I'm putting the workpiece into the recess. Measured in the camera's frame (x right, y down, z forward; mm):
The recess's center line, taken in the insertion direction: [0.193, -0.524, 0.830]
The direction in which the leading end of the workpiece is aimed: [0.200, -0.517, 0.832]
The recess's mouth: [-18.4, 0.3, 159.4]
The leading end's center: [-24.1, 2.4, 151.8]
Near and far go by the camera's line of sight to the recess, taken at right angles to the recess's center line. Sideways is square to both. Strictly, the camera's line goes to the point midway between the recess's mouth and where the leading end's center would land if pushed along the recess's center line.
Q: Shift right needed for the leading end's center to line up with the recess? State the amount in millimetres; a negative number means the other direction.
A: +4.7

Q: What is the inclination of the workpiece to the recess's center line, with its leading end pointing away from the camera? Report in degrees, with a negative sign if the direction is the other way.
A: 0

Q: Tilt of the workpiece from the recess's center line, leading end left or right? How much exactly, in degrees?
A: right, 1°
